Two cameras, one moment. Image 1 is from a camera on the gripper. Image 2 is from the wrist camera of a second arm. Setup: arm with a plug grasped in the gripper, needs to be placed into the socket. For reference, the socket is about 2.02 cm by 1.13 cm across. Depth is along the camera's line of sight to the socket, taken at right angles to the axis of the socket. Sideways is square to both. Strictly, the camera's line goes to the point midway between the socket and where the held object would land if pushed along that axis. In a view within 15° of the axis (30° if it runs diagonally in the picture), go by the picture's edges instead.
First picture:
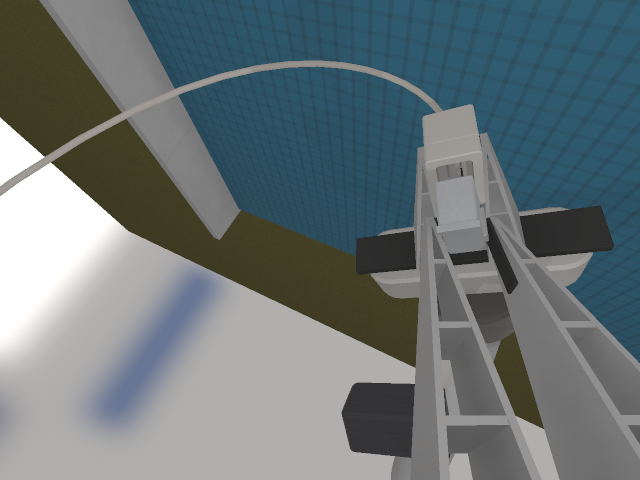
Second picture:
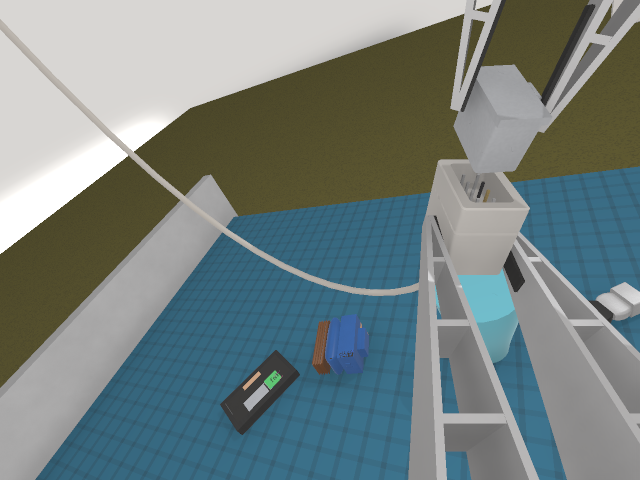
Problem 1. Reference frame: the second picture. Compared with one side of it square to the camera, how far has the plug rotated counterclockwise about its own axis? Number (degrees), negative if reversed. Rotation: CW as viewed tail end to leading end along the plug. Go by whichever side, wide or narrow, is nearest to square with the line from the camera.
+34
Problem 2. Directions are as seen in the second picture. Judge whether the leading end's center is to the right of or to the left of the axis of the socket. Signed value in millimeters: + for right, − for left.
-2.0
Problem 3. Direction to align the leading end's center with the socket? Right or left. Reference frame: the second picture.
right
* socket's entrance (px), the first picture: (456, 184)
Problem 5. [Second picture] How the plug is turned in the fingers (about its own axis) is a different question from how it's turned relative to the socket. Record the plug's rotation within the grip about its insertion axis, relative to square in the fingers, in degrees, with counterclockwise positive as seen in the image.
+28°
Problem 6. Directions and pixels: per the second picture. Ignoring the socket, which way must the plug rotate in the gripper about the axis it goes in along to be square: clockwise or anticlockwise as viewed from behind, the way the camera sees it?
clockwise
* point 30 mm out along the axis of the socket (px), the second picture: (519, 61)
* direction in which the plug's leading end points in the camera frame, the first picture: [0.02, -0.94, 0.34]
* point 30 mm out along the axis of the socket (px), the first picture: (466, 260)
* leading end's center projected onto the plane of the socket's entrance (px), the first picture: (455, 174)
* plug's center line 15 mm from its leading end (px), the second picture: (505, 96)
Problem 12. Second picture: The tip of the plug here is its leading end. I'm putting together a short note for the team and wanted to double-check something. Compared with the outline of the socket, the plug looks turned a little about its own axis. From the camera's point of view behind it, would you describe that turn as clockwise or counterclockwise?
Counterclockwise
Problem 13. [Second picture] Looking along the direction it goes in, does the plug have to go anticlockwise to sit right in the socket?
No
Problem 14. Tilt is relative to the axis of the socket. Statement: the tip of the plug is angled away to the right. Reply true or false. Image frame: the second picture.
false
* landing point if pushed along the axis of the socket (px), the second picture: (474, 172)
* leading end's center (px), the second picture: (482, 147)
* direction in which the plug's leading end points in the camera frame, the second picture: [0.01, 0.57, 0.82]
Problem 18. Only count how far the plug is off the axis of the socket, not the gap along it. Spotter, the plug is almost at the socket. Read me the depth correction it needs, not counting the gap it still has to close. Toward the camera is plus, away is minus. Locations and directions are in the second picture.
+4.3 mm
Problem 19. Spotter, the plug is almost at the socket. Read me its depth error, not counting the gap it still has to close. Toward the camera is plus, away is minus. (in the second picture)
-4.3 mm
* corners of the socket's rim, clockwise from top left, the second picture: (449, 163), (487, 163), (515, 202), (470, 202)
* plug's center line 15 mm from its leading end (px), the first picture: (462, 236)
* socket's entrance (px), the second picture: (479, 181)
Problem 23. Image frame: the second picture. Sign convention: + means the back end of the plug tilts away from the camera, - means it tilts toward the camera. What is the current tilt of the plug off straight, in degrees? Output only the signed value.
-13
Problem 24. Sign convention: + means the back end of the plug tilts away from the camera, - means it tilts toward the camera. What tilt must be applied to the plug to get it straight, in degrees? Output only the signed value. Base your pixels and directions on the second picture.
+13
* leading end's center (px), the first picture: (457, 192)
